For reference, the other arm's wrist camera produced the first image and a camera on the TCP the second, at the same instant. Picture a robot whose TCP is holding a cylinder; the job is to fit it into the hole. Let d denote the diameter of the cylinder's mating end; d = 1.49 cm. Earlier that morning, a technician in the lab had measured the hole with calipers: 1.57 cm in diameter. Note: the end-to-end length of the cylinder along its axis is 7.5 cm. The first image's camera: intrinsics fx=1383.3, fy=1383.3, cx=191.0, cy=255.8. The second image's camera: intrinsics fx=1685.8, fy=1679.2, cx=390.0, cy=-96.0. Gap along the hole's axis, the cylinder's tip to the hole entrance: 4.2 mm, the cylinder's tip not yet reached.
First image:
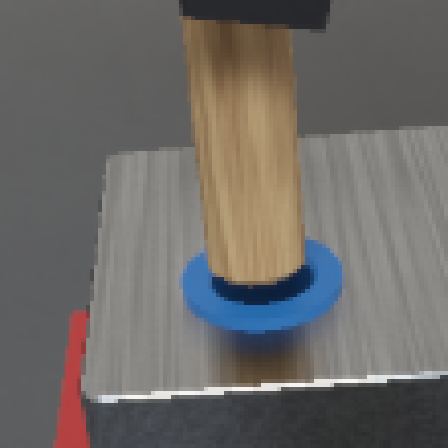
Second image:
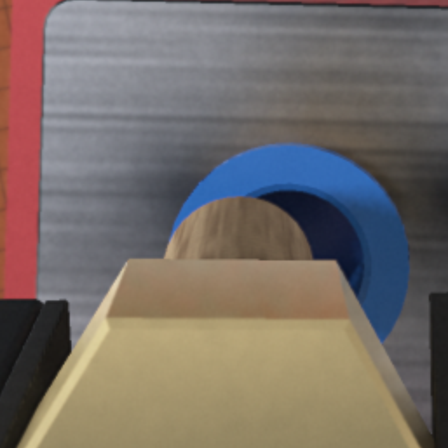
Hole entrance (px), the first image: (261, 274)
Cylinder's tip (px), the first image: (257, 267)
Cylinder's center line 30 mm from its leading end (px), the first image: (241, 78)
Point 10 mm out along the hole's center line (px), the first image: (257, 218)
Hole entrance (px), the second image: (287, 267)
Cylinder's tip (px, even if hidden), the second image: (238, 268)
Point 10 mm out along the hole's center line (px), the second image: (281, 288)
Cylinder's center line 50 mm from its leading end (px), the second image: (229, 409)
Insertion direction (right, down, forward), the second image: [0.00, 0.01, 1.00]
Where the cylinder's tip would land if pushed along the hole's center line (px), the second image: (242, 259)
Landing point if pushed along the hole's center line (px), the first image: (259, 291)
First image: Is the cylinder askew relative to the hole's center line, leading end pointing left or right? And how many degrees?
0°
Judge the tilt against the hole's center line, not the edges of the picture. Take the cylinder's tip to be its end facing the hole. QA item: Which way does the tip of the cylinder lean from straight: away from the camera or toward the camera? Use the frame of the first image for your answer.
The tip leans 5° toward the camera.
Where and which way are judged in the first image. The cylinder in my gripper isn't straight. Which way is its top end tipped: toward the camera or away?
Away from the camera.
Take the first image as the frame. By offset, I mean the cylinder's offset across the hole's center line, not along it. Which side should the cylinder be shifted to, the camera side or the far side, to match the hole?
The far side, 4.7 mm.
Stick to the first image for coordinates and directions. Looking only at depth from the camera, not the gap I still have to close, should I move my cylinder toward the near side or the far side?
Toward the far side.
